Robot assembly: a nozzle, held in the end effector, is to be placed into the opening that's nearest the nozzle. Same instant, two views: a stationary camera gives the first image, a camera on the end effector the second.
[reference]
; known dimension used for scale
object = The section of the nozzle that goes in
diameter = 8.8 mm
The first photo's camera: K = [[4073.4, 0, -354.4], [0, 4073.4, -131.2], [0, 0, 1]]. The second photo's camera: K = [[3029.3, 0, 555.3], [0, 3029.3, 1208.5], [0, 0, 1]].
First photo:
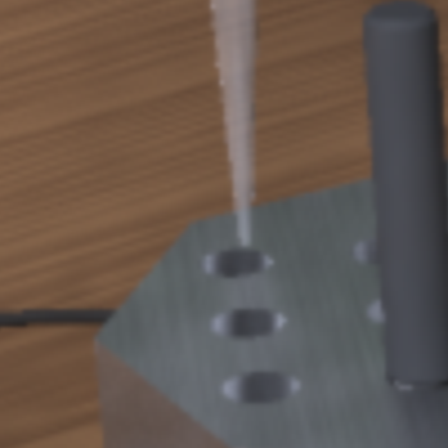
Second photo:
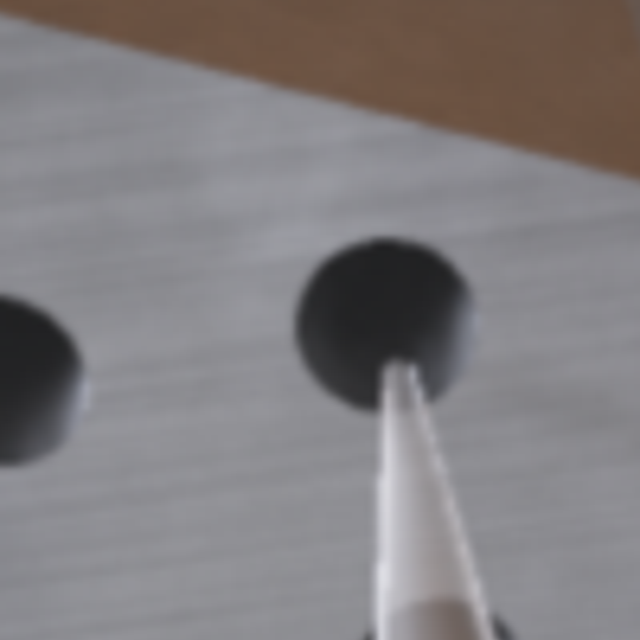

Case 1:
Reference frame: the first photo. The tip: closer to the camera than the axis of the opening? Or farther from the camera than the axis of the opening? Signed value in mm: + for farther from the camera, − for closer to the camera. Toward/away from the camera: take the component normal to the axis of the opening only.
1
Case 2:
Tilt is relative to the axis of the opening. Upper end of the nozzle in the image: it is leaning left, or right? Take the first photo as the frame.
right
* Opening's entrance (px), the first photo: (235, 263)
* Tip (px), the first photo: (245, 244)
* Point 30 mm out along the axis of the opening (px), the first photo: (221, 91)
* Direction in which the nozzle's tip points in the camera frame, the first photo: [0.08, 0.96, 0.28]
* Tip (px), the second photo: (400, 374)
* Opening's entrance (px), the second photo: (387, 327)
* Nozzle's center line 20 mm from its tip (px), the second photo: (420, 530)
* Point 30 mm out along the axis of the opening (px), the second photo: (408, 548)
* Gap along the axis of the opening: 3 mm
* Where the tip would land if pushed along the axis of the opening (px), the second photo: (398, 355)
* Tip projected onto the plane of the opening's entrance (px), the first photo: (246, 261)
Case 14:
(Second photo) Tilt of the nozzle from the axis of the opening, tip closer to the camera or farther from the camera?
Closer
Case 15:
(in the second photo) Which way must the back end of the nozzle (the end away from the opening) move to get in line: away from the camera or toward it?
Toward it
